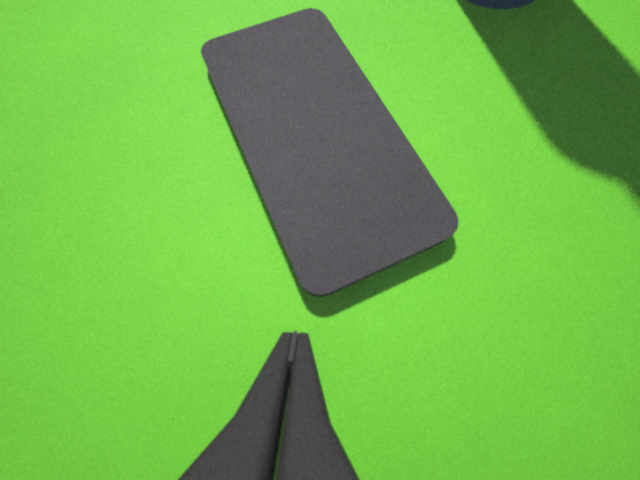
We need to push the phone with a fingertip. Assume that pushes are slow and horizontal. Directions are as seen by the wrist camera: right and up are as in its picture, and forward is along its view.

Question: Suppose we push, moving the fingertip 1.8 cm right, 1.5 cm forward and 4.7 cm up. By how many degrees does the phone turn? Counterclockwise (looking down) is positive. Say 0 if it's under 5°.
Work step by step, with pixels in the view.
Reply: The push goes from (295, 344) to (339, 224).
In the view, it goes mostly up.
The center of mass is at (314, 130).
The push's line passes right of the center of mass.
Pushing up, right of the center of mass, turns it counterclockwise.
Answer: 9

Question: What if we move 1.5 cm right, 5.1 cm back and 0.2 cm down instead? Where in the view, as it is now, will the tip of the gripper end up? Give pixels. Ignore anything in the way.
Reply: (347, 451)

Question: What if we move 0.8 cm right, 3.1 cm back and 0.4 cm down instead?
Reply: (315, 403)

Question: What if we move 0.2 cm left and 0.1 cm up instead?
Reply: (290, 341)
